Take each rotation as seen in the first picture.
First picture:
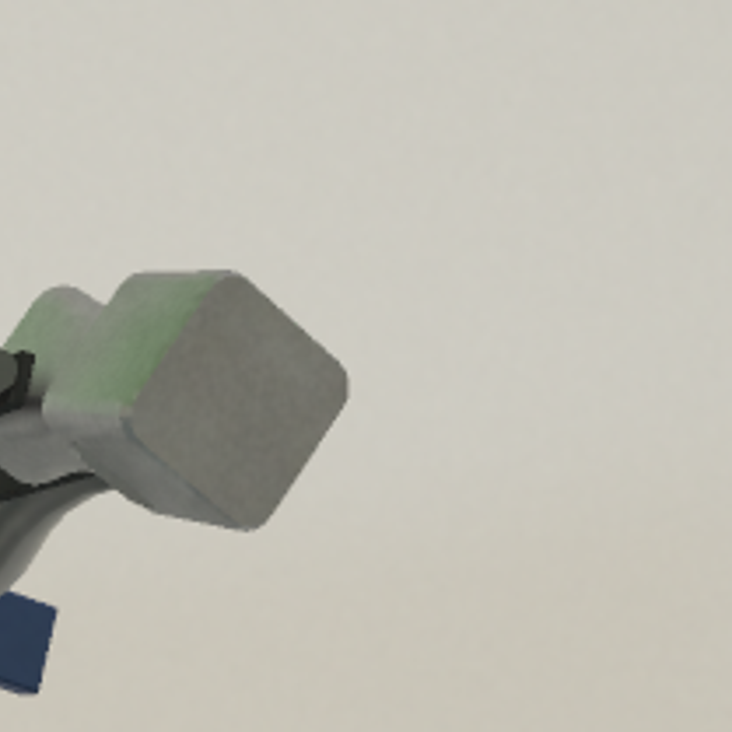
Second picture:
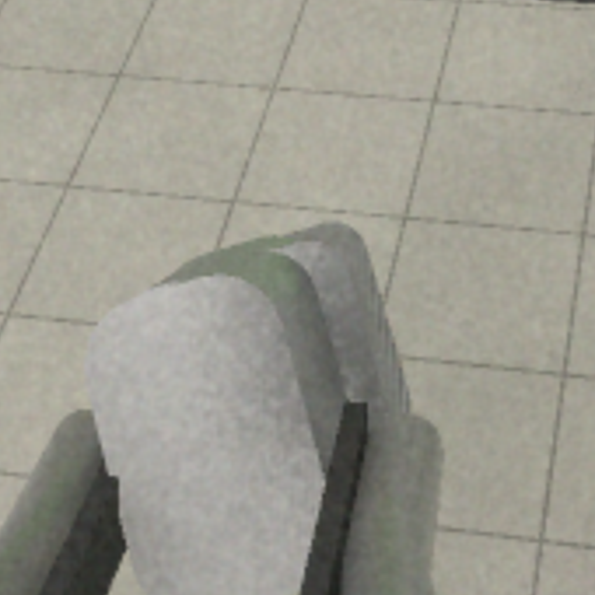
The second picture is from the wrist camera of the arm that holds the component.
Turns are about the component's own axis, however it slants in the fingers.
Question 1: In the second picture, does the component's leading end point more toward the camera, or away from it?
away
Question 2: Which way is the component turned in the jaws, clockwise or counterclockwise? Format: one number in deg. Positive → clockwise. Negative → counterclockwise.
16.6
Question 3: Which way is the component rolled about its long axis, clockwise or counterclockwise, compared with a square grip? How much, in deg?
clockwise, 16.6 deg
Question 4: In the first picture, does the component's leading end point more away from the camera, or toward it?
toward
